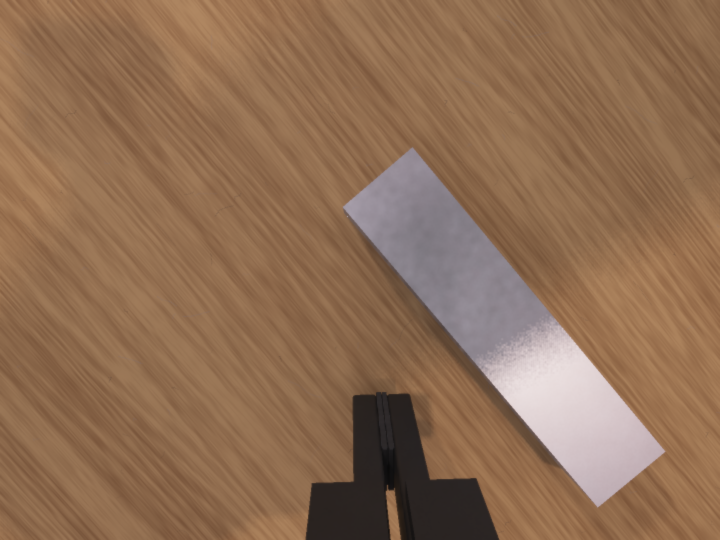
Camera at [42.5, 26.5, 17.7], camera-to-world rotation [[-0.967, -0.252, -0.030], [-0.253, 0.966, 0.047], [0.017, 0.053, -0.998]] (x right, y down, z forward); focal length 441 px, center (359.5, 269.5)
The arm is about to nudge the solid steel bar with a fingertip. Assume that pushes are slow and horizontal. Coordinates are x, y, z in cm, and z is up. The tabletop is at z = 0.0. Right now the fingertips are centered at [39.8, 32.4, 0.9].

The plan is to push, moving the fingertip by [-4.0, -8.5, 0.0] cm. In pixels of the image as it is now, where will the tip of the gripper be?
[538, 225]

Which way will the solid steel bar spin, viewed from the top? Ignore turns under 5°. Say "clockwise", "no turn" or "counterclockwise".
clockwise

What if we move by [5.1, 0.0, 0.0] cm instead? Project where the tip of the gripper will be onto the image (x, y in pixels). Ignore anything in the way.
[253, 378]

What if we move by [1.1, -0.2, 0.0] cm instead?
[355, 399]

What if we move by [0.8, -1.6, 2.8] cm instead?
[375, 390]
